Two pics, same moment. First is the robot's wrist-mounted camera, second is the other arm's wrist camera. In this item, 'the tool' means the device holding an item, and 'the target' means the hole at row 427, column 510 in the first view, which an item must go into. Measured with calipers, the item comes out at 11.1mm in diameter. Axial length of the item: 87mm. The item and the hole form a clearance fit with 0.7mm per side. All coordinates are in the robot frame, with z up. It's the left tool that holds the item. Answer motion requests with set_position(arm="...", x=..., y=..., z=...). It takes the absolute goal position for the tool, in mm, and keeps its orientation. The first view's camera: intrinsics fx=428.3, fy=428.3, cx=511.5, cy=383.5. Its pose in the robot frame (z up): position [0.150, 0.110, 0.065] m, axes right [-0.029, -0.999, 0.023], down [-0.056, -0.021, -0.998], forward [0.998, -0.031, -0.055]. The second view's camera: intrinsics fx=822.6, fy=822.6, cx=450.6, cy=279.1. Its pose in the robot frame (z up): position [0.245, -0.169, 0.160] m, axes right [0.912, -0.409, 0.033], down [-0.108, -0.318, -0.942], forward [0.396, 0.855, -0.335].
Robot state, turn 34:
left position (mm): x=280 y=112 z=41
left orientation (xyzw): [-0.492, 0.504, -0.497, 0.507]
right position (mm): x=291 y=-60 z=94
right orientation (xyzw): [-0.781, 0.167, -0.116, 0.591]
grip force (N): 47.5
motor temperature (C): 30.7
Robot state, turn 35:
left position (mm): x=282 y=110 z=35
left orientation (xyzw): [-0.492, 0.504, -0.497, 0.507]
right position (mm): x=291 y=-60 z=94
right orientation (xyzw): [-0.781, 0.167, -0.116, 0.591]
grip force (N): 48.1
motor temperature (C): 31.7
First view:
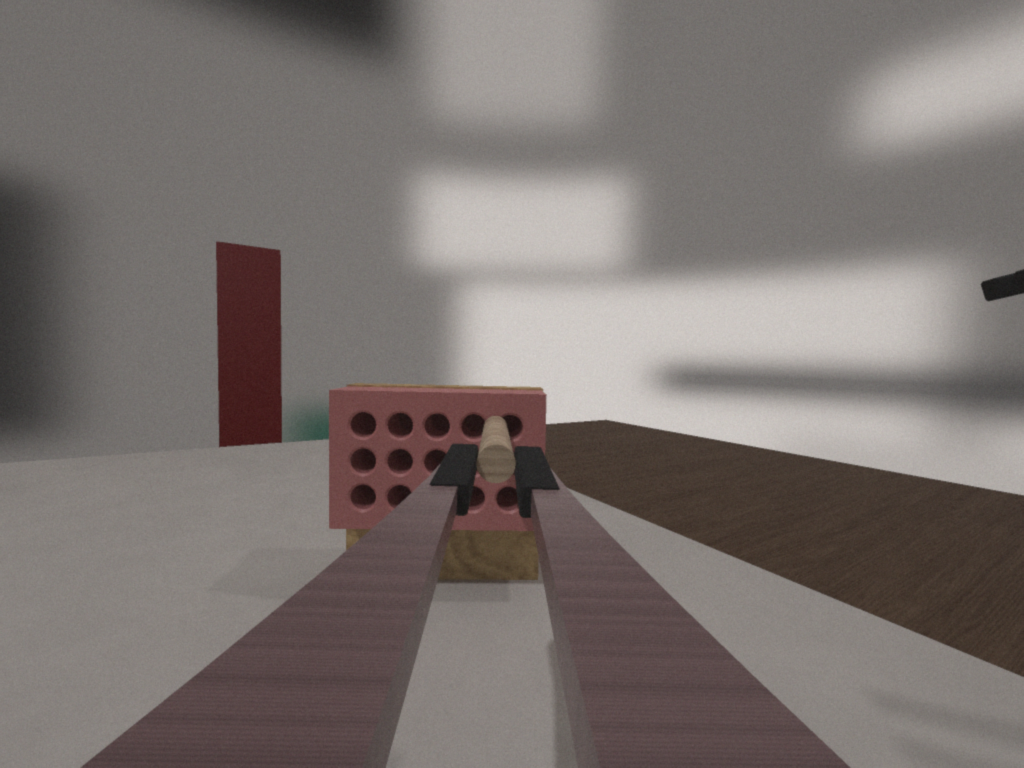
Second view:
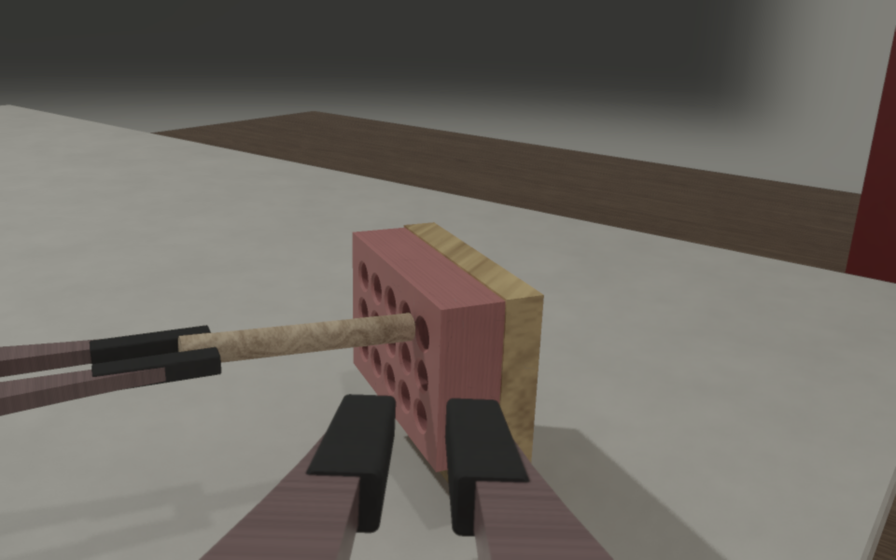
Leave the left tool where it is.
set_position(arm="left", x=282, y=110, z=35)
